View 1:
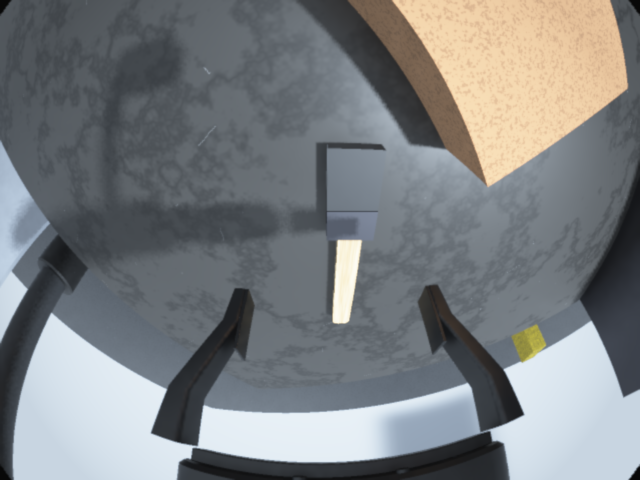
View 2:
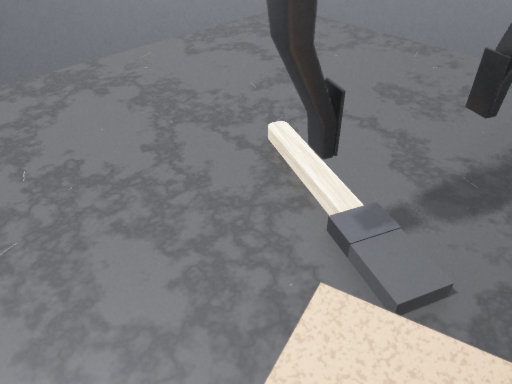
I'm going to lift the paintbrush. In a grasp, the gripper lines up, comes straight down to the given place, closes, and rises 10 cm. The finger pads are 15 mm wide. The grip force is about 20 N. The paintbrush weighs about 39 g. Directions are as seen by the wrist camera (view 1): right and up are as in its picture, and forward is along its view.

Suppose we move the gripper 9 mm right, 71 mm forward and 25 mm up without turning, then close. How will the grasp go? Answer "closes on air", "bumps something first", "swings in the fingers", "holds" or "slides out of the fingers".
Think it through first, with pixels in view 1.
Open fingertips: (286, 246) and (398, 245)
Their height above the table: 6 mm
Way in: clear.
The fingers overlap it by 6 mm from their tips.
Width at the pads: 17 mm
Once gripped, the pads press on it head-on.
Weight: about 39 g
Center of mass: (348, 245), 0 mm horizontally from the middle of where it's gripped
The pads can hold that.
Answer: holds

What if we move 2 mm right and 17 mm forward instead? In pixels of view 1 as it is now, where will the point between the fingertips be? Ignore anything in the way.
(339, 290)

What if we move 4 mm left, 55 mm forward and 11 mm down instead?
(327, 294)
